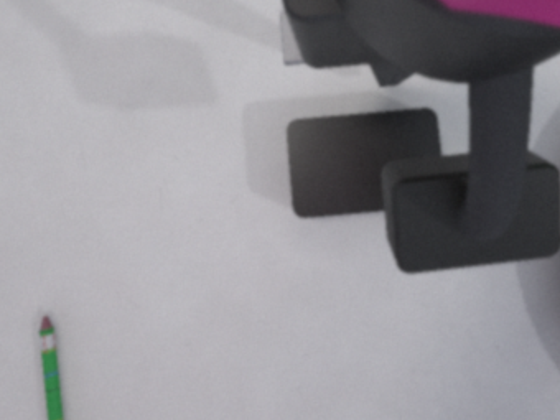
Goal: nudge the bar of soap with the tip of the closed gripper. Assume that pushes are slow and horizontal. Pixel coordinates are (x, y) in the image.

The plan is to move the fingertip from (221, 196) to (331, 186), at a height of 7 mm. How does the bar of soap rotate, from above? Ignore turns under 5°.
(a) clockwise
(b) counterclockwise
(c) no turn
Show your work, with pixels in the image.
In the image, it goes mostly right.
The center of mass is at (364, 162).
The push's line passes below the center of mass.
Pushing right, below the center of mass, turns it counterclockwise.
Answer: b
